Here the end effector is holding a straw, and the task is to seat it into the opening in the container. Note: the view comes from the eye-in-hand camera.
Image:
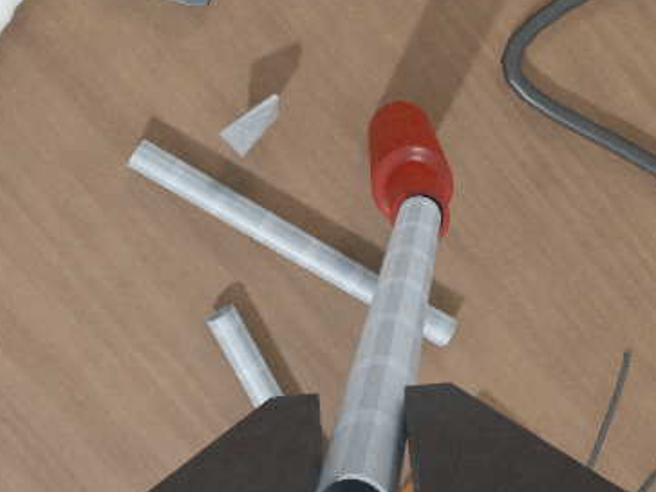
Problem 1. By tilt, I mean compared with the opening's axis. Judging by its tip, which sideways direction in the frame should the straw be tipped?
Left
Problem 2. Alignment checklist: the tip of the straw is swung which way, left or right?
right
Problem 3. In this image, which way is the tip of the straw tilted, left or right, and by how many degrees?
Right, 7 degrees
